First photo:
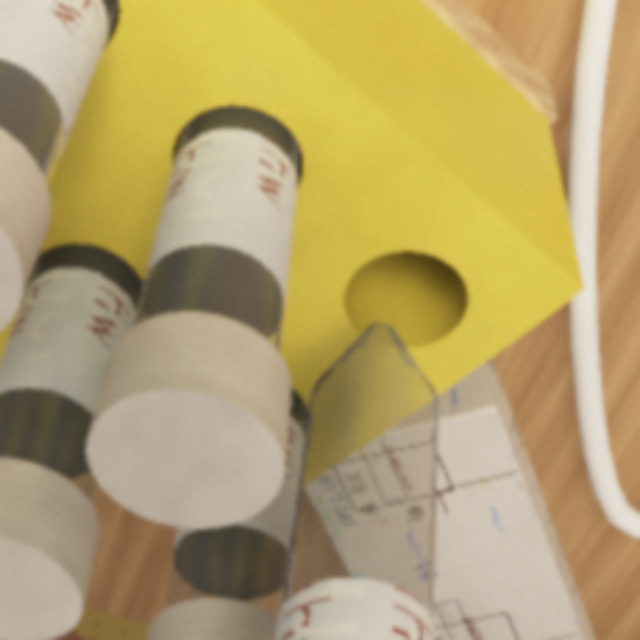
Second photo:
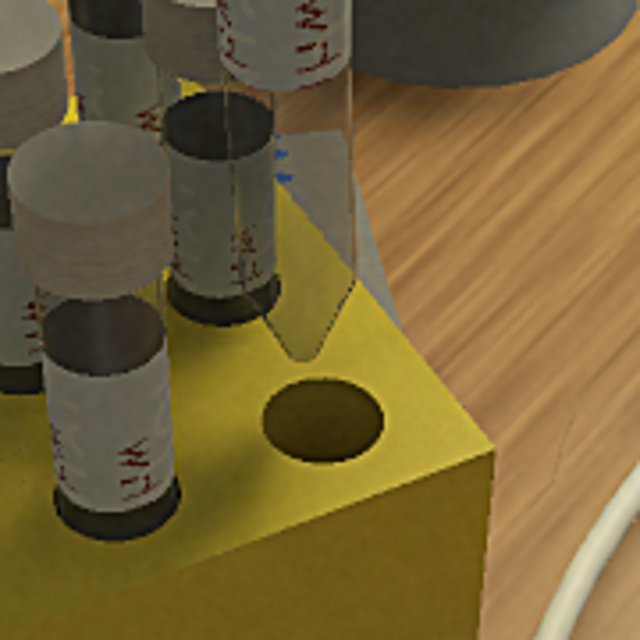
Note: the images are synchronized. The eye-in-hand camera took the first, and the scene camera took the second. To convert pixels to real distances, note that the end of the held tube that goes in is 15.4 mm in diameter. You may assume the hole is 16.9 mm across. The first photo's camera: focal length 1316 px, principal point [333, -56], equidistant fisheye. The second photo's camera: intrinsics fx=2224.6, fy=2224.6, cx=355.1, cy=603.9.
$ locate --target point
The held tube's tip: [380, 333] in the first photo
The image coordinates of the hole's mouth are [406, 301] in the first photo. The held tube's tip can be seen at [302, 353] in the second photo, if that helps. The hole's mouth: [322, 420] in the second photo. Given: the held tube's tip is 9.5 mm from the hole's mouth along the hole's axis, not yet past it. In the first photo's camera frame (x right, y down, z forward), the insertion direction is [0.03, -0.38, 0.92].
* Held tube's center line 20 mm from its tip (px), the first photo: [371, 440]
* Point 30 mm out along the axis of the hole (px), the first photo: [409, 456]
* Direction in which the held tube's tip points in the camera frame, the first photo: [0.08, -0.38, 0.92]
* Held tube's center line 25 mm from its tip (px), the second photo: [294, 205]
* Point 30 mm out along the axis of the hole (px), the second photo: [324, 250]
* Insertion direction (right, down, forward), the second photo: [-0.02, 0.65, 0.76]
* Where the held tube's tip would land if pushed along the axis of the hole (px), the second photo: [302, 404]
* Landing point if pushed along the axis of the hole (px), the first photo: [380, 288]
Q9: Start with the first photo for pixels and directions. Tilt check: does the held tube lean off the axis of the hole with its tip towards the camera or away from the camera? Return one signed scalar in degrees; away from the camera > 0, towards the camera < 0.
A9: 0
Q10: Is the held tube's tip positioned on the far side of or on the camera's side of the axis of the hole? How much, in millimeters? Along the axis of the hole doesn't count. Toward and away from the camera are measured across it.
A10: 2.2 mm to the camera's side
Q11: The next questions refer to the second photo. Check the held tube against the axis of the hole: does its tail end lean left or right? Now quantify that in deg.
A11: 3° left
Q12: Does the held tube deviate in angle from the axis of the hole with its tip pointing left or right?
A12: Right
